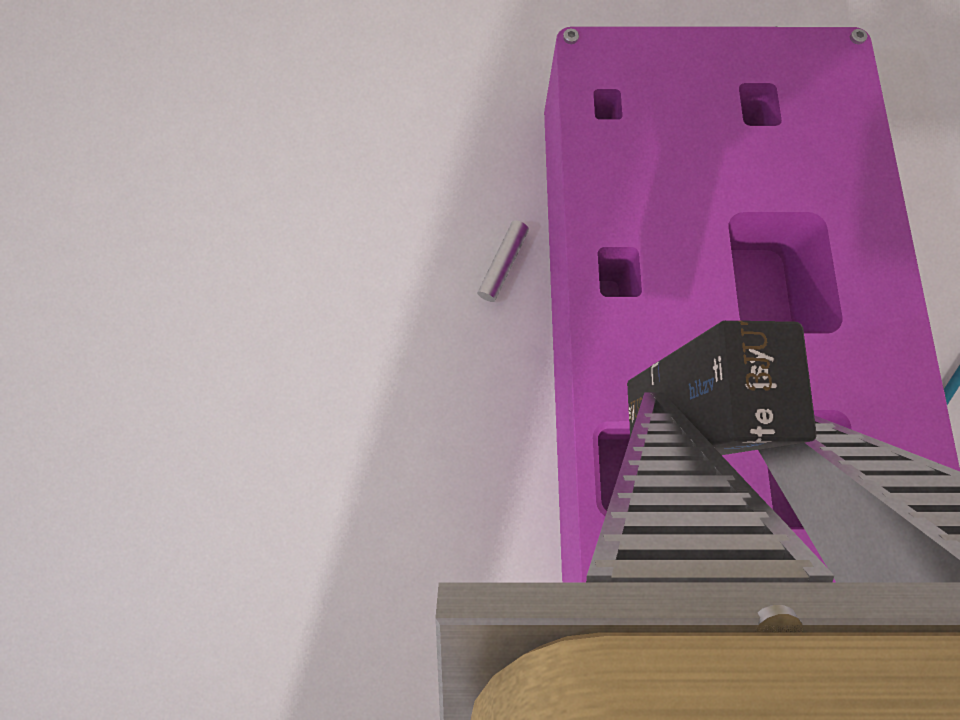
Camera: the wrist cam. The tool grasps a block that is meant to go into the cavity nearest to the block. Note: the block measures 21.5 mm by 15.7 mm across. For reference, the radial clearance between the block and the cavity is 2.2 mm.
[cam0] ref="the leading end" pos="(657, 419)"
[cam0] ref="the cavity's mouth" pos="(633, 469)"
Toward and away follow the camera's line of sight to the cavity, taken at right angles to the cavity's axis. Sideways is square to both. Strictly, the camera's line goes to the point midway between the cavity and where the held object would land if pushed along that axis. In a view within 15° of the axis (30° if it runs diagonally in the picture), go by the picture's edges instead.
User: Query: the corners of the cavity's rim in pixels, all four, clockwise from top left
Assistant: (598, 427), (662, 427), (669, 512), (603, 512)
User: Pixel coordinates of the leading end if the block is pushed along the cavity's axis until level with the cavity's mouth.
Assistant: (629, 434)
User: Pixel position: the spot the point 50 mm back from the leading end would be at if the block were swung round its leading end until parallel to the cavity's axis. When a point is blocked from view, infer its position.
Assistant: (737, 377)
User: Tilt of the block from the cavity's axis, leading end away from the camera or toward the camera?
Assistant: Toward
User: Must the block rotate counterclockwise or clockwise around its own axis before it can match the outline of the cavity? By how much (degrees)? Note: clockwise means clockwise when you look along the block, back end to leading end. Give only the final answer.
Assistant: Counterclockwise, 0.4 deg
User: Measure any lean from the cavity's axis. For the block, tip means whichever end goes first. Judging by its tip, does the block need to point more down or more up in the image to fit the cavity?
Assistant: down
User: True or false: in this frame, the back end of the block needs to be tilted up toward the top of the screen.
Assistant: True
